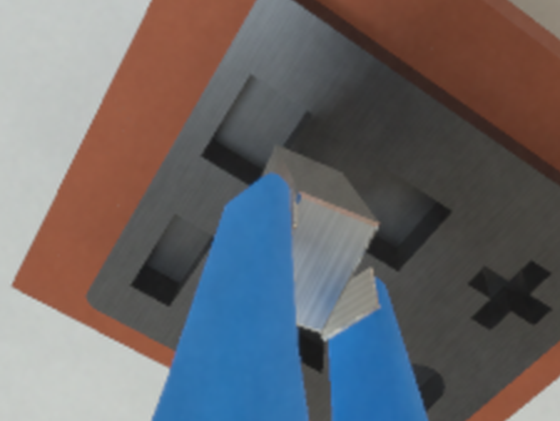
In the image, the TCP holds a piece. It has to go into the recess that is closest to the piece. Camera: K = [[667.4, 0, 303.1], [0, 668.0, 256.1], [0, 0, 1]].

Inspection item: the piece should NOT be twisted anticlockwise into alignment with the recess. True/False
True
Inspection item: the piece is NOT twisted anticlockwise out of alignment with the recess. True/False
False
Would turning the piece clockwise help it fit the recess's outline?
Yes.
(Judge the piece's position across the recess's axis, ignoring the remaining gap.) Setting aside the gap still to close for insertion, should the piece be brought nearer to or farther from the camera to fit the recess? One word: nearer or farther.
nearer
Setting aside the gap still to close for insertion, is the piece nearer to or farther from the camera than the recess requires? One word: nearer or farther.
farther
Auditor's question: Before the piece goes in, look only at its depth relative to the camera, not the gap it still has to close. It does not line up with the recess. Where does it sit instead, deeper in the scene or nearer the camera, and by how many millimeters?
Deeper in the scene, 8.1 mm
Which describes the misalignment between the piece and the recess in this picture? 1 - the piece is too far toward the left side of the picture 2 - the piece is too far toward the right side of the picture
2
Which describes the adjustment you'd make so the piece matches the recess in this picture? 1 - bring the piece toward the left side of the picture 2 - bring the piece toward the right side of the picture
1
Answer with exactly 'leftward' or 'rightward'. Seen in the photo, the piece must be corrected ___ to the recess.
leftward
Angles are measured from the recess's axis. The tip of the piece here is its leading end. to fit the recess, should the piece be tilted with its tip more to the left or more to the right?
right
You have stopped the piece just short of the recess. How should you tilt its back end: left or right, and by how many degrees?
Left, 11.1°
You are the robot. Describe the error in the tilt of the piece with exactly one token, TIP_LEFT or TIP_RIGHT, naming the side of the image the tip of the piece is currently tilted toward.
TIP_LEFT
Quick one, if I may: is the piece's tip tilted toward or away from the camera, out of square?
Away
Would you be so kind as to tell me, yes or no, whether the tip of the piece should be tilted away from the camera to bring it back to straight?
No
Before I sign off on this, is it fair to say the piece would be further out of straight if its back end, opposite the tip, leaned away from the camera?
No
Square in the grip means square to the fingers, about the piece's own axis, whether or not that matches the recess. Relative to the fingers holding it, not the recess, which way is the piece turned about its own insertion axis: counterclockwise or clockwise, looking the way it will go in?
Counterclockwise
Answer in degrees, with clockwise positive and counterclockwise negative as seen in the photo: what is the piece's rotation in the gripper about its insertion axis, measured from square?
-23.8°
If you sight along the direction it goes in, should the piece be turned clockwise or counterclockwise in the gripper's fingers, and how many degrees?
Clockwise, 23.8 degrees
